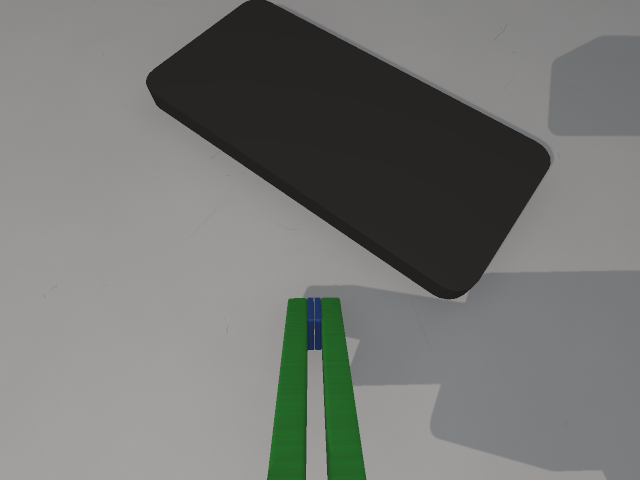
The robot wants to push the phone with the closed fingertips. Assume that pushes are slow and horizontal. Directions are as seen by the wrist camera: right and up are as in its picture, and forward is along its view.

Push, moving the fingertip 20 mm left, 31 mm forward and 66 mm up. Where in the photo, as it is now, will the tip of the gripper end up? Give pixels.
(266, 141)

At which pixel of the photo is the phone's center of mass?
(337, 123)

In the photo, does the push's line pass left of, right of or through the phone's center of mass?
Left of it

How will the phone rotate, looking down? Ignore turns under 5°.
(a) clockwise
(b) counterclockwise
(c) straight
a

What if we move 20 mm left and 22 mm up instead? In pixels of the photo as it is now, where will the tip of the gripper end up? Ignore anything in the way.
(255, 248)
